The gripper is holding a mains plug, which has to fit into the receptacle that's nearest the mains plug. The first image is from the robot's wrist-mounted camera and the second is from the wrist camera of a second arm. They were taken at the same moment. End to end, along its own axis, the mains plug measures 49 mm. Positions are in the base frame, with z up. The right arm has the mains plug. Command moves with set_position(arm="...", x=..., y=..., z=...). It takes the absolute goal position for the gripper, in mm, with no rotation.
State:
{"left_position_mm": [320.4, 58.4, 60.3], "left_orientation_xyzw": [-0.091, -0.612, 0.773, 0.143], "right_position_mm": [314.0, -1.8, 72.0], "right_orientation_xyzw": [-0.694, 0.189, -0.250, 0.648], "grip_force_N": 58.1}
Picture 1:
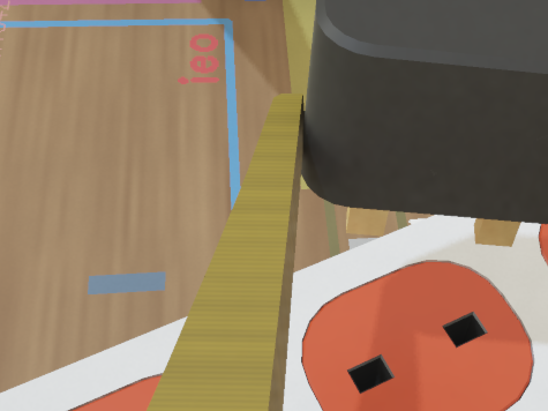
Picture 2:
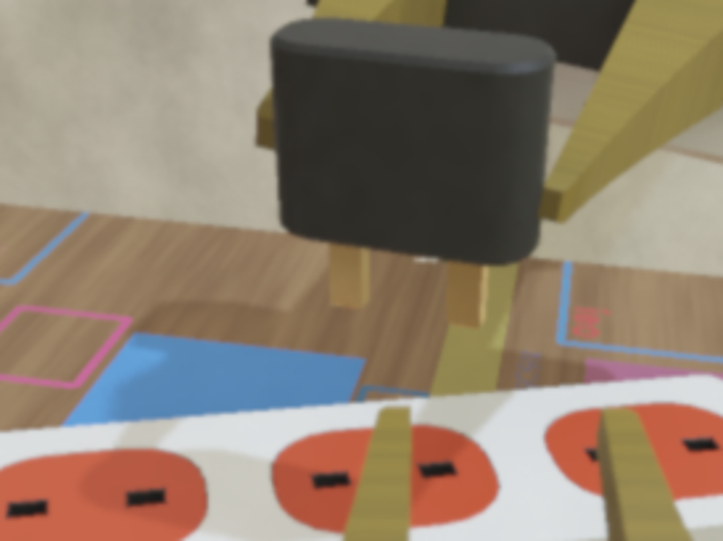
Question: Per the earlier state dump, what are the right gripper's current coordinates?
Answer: [314.0, -1.8, 72.0]
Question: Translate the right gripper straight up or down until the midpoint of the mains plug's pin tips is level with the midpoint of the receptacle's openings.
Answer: set_position(arm="right", x=314.0, y=-1.8, z=33.8)
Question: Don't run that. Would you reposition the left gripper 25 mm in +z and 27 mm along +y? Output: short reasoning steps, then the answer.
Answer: Now at [320.4, 58.4, 60.3]
Move by [0.0, 27.0, 25.0]
x: 320.4 + 0.0 = 320.4
y: 58.4 + 27.0 = 85.4
z: 60.3 + 25.0 = 85.3
So: set_position(arm="left", x=320.4, y=85.4, z=85.3)
